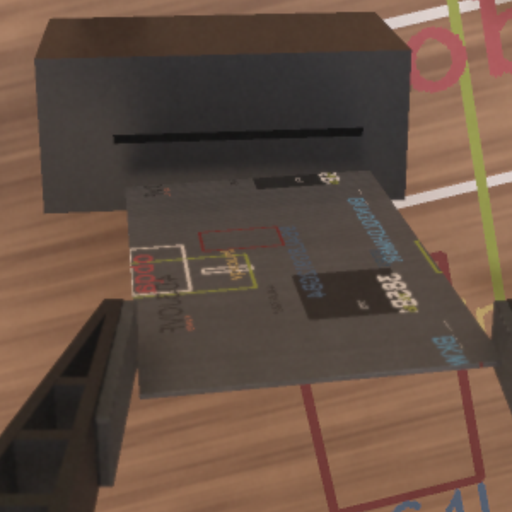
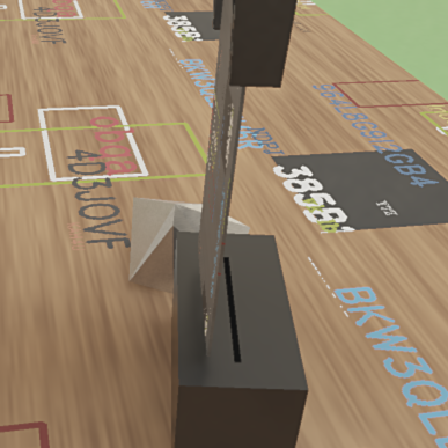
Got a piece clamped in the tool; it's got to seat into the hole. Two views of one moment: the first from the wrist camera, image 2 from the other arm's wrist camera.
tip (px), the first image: (249, 180)
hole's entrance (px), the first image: (239, 135)
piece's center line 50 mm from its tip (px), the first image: (286, 276)
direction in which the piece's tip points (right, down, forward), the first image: [-0.14, -0.28, 0.95]
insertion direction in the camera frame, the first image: [-0.10, -0.30, 0.95]
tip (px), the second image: (203, 296)
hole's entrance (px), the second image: (231, 304)
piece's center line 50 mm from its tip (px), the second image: (220, 145)
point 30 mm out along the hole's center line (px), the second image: (241, 220)
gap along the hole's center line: 0.38 cm
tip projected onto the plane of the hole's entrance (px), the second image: (202, 306)
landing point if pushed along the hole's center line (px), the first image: (247, 174)
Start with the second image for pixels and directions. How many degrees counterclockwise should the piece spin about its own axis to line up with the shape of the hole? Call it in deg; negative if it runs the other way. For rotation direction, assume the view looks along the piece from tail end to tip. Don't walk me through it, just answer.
-1
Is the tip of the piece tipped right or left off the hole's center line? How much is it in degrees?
left, 1 degree
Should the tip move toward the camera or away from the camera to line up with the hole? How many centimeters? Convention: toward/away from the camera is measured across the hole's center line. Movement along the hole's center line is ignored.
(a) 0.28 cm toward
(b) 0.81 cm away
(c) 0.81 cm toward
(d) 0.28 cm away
d
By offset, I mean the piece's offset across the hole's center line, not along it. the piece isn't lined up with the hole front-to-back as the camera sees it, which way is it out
forward, toward the camera
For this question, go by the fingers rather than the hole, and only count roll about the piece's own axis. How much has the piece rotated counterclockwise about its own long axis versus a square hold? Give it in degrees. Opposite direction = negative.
1
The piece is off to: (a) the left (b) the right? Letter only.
a
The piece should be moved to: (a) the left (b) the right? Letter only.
b
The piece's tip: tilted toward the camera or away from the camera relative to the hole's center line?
away
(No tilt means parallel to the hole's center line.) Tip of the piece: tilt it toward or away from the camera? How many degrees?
Toward, 2°
